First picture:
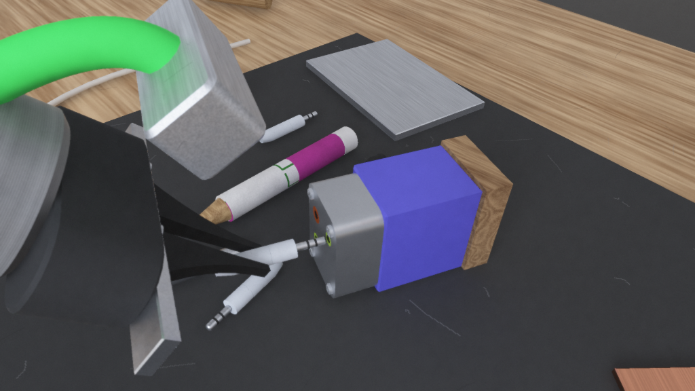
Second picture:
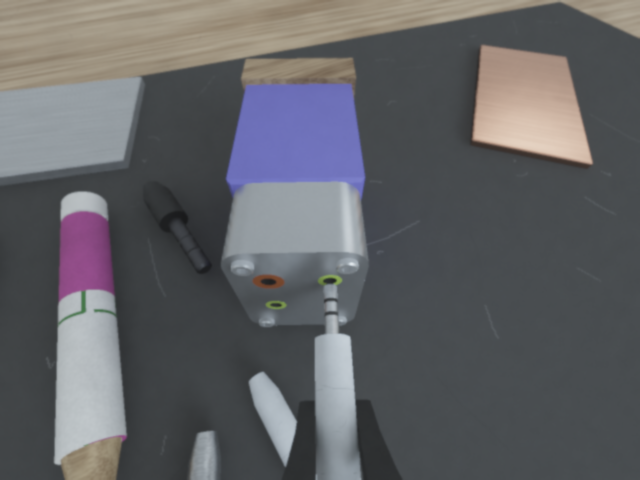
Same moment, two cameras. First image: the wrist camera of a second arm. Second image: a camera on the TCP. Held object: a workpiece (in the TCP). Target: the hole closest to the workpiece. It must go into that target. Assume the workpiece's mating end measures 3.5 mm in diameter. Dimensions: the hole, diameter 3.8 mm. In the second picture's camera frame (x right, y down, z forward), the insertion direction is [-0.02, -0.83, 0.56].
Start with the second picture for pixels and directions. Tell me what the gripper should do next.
It's lined up and straight, so slide it straight in.
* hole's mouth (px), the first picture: (328, 239)
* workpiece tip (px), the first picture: (325, 239)
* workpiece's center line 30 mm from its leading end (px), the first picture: (258, 258)
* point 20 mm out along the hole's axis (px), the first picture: (284, 251)
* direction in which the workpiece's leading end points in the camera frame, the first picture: [0.93, -0.23, 0.30]
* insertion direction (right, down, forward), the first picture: [0.93, -0.23, 0.30]
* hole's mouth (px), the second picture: (329, 280)
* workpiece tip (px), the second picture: (330, 285)
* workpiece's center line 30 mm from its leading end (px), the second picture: (335, 416)
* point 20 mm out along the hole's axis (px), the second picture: (333, 359)
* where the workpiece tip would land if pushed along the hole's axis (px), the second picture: (329, 280)
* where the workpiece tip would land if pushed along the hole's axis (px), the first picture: (328, 239)
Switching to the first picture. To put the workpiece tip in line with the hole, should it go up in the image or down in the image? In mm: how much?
0 mm
